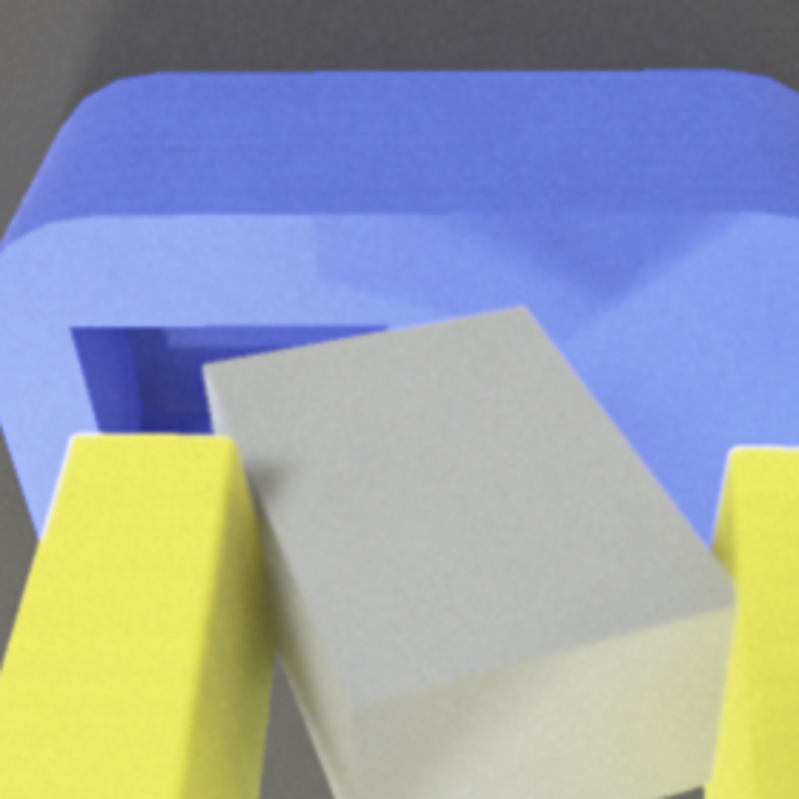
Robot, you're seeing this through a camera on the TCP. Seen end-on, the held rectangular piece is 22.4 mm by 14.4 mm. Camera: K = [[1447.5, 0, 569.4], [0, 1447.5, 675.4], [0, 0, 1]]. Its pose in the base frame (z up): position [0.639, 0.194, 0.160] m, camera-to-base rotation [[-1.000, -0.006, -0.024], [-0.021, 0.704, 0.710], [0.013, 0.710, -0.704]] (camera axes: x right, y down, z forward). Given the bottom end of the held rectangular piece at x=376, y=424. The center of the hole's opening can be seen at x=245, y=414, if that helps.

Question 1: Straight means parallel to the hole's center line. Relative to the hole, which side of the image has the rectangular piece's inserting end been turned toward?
Left

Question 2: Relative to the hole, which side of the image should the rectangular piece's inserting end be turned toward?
Right

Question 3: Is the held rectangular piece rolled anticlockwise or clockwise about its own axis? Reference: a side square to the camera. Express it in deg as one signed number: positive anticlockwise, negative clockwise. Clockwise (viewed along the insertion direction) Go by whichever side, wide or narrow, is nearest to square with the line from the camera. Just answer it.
-20

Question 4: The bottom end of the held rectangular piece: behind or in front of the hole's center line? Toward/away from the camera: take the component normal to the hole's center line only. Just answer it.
In front

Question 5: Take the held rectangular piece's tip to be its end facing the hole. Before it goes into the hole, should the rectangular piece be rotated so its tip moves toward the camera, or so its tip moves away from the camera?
It should be rotated so its tip moves toward the camera.

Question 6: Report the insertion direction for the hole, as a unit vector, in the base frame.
[0.00, 0.00, -1.00]

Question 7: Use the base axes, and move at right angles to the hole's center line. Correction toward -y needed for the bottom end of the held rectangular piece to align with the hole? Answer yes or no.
No

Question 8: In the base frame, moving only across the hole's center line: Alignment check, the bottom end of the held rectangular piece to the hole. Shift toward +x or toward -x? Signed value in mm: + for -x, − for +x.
-12

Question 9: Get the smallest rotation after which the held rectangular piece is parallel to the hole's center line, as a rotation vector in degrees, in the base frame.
[-1, 22, 0]
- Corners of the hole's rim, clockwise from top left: x=68, y=326, x=387, y=324, x=404, y=494, x=116, y=496
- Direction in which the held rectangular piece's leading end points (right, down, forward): [-0.39, -0.65, 0.65]
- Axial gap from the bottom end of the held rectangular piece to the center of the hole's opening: 14 mm
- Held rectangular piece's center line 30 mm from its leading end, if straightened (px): x=332, y=739
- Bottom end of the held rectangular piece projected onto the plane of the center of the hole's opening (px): x=390, y=320
